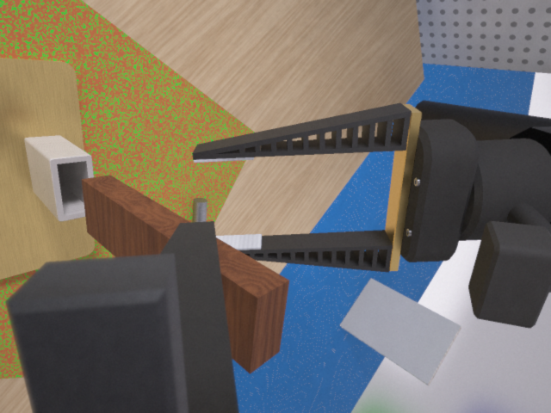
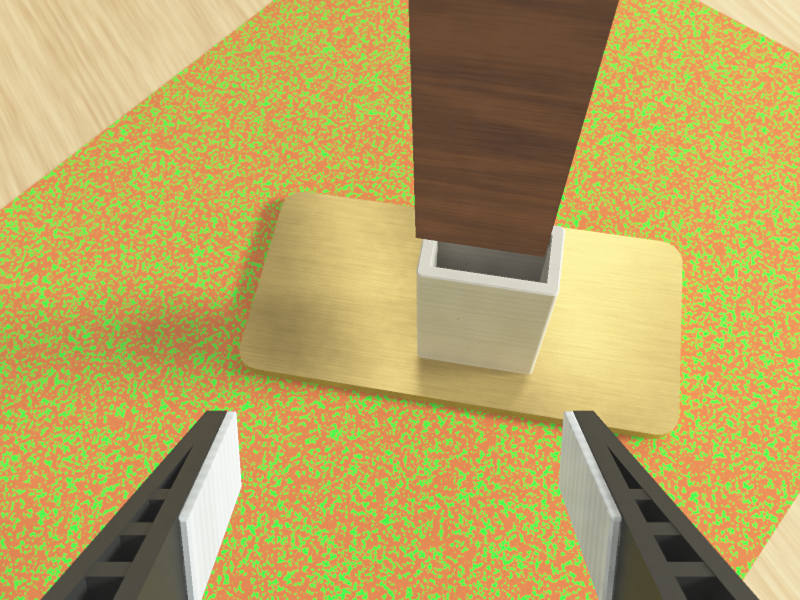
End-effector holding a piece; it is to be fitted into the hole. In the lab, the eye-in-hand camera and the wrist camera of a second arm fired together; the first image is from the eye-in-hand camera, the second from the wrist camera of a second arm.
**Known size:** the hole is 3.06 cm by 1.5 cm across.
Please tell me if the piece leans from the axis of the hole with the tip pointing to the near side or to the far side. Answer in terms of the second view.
Far side
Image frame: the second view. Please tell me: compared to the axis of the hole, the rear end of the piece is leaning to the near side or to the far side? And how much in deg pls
Near side, 3 deg
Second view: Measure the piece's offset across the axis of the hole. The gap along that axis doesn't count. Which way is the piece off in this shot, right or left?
It's off to the left.
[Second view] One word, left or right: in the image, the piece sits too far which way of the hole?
left
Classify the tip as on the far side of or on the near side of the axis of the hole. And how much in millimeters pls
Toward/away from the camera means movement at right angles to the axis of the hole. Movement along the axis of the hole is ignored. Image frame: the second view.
Near side, 4.8 mm
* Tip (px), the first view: (98, 203)
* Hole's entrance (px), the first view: (75, 188)
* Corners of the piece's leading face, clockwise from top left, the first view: (81, 179), (109, 174), (113, 225), (87, 232)
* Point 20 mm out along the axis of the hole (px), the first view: (88, 200)
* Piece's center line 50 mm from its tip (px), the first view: (146, 238)
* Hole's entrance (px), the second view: (491, 250)
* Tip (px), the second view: (484, 220)
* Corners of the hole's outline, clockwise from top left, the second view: (438, 218), (552, 234), (547, 283), (429, 266)
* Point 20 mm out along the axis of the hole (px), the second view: (498, 207)
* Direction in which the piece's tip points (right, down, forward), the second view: [0.03, 0.41, 0.91]
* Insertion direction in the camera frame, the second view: [0.02, 0.46, 0.89]
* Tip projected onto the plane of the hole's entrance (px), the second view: (478, 264)
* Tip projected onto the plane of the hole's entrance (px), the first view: (84, 191)
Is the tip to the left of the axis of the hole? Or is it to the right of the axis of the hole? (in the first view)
Right
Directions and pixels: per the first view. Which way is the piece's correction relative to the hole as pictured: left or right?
Left
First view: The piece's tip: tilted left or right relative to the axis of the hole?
Left
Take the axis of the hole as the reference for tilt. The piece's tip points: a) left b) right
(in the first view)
a
